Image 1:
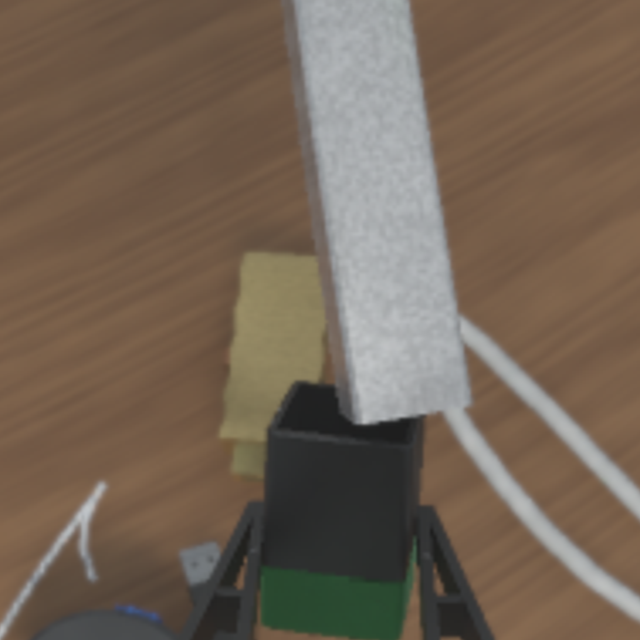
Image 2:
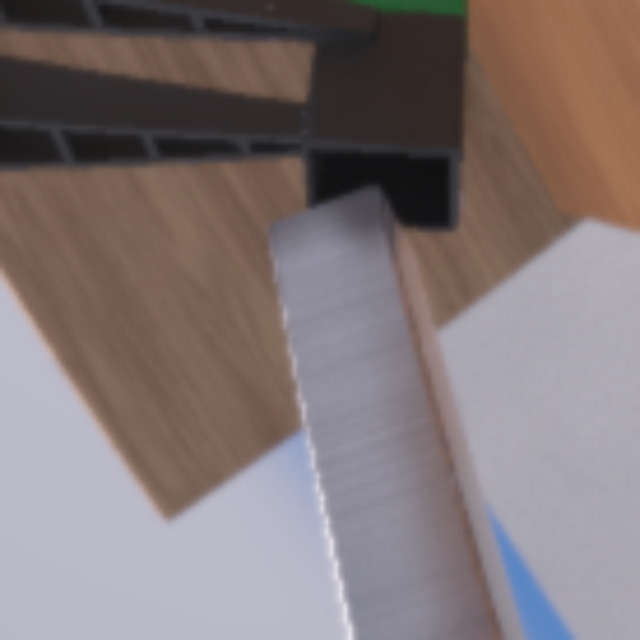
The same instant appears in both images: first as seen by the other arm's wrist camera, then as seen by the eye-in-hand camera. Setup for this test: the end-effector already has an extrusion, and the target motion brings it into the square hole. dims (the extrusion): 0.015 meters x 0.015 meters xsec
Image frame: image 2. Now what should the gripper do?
Swing the extrusion's tail end 13.0 deg left and 14.6 deg farther from the camera, pivoting on its tip. Twist it 17.8 deg clockwise, as seen from its tail end. Shift the extrusion 4.3 mm right and 8.0 mm closer to the camera. Then push it straight in.
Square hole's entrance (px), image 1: (349, 411)
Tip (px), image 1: (404, 409)
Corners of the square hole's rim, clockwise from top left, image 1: (300, 382), (418, 394), (404, 442), (275, 428)
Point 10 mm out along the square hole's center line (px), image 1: (353, 344)
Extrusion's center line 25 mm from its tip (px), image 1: (375, 224)
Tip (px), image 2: (342, 243)
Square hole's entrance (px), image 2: (381, 190)
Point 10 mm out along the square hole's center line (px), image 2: (376, 259)
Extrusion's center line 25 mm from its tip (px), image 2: (377, 391)
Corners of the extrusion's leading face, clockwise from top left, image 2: (264, 225), (377, 184), (417, 259), (308, 298)
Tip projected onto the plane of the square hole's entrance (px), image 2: (344, 220)
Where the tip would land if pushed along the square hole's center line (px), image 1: (403, 431)
